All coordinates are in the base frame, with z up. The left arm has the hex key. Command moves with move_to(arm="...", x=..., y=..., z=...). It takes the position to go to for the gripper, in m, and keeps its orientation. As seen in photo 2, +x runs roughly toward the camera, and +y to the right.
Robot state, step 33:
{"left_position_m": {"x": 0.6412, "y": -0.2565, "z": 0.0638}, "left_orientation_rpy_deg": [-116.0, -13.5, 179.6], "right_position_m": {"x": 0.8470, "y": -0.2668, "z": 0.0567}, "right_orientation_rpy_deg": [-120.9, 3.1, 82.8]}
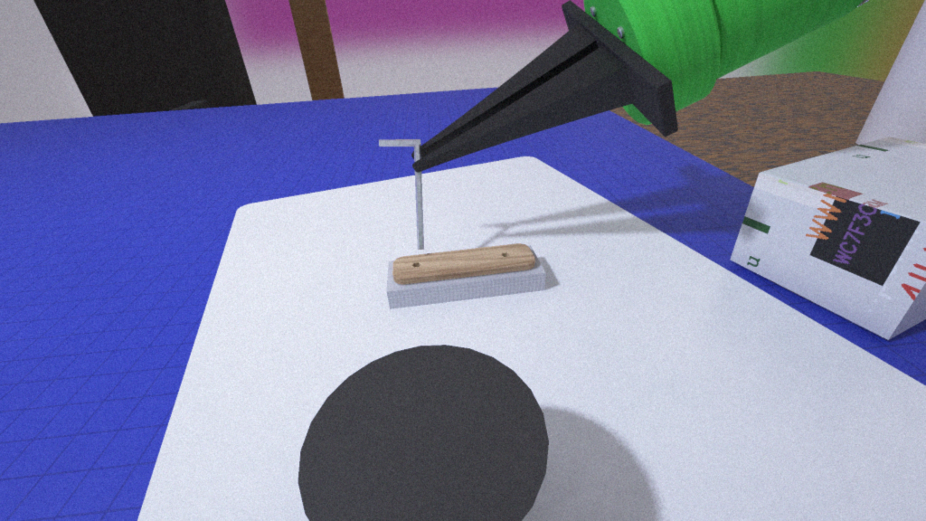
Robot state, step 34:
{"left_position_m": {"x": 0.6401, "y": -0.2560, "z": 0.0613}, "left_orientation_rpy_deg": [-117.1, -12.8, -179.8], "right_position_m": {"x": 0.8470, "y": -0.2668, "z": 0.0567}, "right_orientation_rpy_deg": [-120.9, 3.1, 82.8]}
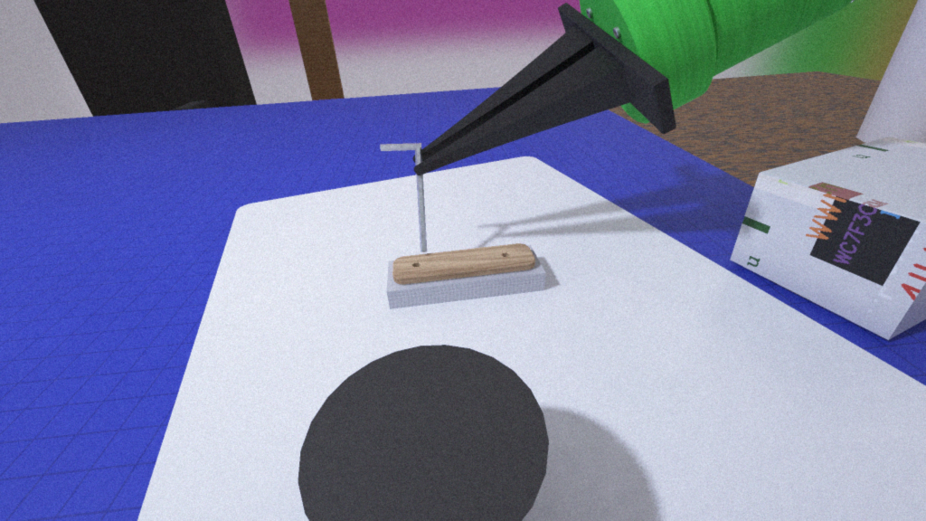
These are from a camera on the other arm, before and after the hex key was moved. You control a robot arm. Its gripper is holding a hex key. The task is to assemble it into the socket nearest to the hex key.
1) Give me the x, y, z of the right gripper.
{"x": 0.8470, "y": -0.2668, "z": 0.0567}
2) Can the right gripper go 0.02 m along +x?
move_to(arm="right", x=0.8670, y=-0.2668, z=0.0567)
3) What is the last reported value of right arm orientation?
[-120.9, 3.1, 82.8]
